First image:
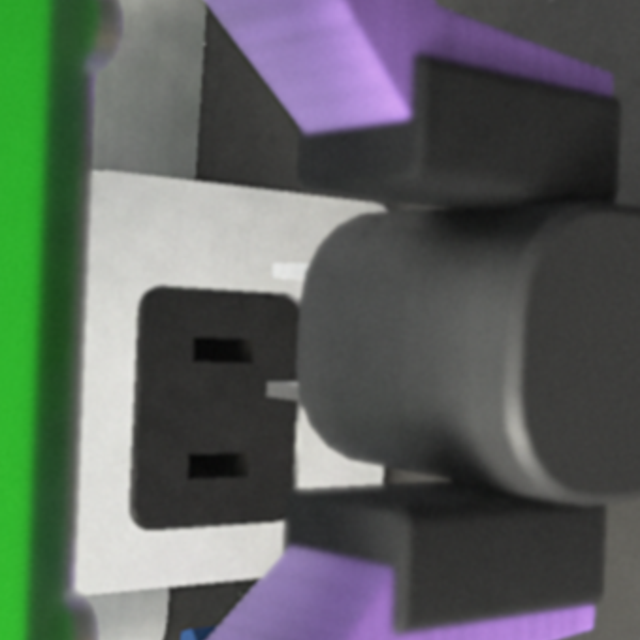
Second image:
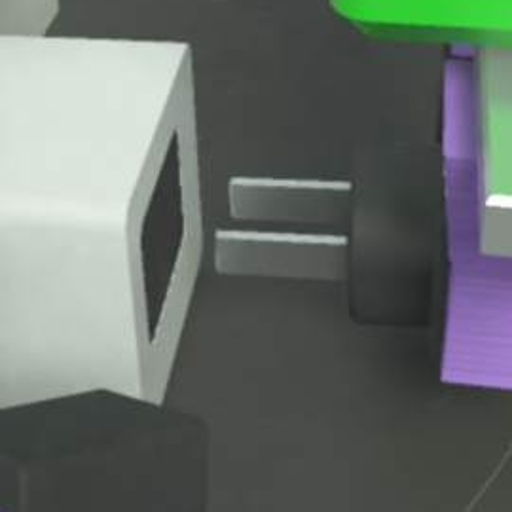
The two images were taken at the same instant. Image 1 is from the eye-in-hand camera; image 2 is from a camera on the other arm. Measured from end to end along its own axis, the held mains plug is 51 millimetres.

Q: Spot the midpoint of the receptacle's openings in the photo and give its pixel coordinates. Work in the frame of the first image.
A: [221, 408]
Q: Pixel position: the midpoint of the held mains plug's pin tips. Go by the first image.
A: [293, 330]
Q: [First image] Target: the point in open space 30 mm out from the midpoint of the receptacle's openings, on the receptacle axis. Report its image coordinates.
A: [387, 429]
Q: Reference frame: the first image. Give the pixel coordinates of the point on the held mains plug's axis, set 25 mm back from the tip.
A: [431, 340]
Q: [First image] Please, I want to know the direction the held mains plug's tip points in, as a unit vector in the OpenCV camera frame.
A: [-0.65, -0.04, 0.76]
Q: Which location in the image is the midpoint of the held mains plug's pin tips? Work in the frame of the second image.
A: [223, 224]
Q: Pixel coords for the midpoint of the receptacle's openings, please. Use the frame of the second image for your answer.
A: [164, 233]
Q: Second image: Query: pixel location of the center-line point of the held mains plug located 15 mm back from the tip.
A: [327, 229]
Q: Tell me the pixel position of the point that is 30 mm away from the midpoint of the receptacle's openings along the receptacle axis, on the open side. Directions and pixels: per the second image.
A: [385, 250]
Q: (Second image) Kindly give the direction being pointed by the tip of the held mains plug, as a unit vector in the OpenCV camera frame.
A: [-0.97, -0.02, 0.25]
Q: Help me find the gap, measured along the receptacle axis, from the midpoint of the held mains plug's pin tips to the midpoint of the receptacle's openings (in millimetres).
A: 6.6
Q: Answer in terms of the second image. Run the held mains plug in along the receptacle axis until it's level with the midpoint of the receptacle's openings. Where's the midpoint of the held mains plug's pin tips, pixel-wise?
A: [178, 220]
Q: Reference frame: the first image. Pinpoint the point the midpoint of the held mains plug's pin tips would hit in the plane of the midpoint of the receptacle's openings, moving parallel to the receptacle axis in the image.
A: [260, 329]
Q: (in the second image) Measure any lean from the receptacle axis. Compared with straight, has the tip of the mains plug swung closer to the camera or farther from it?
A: farther
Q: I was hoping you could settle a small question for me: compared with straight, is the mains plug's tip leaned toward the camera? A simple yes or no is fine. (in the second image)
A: No
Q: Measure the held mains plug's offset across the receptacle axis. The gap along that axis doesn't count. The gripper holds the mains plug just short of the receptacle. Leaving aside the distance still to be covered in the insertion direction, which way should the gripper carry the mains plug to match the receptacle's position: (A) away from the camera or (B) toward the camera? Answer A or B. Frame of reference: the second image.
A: B
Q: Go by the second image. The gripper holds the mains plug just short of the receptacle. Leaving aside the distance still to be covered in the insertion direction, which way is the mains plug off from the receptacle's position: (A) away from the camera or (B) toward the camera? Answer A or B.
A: A
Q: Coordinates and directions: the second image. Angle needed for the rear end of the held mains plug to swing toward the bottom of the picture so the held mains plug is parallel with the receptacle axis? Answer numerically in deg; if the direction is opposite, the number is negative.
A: 1
